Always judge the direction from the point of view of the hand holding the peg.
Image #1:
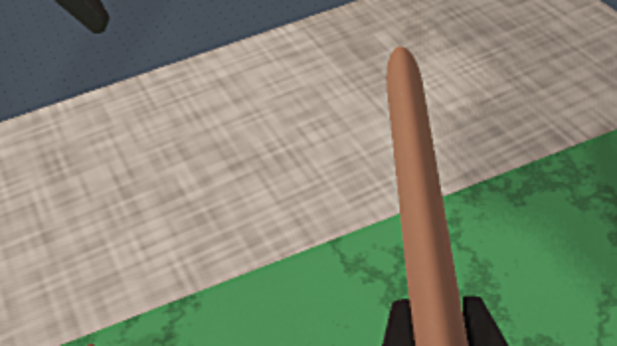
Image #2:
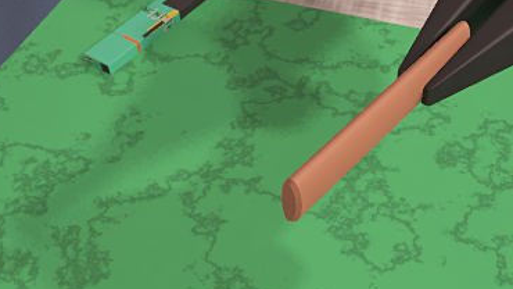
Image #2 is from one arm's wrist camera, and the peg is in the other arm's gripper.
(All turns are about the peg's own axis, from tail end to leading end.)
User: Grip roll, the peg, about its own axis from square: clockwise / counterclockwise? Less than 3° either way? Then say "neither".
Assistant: Counterclockwise

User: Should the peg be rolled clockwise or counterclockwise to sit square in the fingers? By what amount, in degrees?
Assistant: 5.7° clockwise
